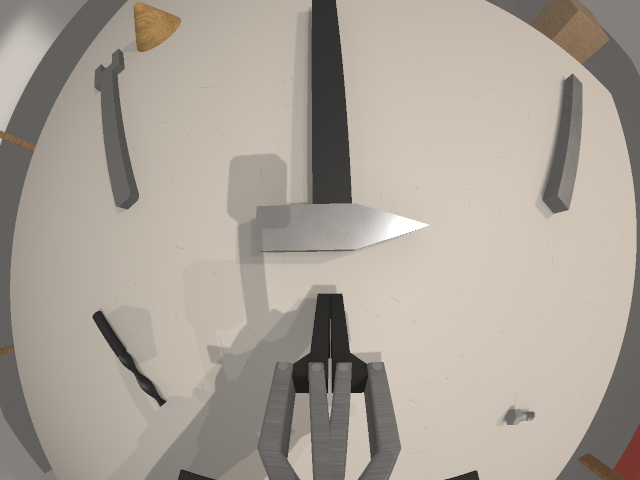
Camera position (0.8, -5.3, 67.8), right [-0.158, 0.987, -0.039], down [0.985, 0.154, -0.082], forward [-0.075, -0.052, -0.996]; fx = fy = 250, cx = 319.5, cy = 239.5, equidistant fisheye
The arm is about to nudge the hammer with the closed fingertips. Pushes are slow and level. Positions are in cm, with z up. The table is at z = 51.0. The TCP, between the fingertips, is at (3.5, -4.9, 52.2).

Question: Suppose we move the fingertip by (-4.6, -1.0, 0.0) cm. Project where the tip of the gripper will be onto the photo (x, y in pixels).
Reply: (326, 229)

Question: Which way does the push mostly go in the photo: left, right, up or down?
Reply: up

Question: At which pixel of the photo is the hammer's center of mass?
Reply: (327, 204)

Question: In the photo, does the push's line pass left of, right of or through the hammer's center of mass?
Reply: Through it

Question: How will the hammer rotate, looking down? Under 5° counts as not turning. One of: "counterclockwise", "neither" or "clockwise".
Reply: neither

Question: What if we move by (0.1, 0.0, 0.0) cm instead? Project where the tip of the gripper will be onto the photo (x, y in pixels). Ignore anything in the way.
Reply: (329, 305)

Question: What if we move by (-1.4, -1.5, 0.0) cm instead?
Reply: (310, 278)

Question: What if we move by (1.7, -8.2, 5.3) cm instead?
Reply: (161, 320)

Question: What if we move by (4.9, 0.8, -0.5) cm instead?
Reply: (329, 372)
